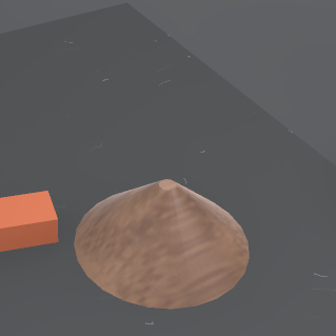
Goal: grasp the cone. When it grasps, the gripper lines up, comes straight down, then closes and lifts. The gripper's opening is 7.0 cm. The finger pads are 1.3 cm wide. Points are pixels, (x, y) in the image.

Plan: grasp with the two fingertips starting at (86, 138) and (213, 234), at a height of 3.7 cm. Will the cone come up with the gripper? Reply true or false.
false
